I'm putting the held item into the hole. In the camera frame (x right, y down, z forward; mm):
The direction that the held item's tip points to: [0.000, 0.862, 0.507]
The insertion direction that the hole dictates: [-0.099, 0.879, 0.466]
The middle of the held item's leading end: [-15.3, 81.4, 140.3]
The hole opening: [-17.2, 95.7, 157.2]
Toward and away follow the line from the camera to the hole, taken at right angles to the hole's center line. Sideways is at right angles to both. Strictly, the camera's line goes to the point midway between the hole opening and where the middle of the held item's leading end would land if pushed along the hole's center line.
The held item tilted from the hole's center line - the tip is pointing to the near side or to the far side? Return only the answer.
far side

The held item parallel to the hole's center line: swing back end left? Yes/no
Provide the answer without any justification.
no

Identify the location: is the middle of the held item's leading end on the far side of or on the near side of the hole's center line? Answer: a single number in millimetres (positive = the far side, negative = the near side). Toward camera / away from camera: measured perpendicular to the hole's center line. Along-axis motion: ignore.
-8

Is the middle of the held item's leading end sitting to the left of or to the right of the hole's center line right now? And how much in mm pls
0 mm
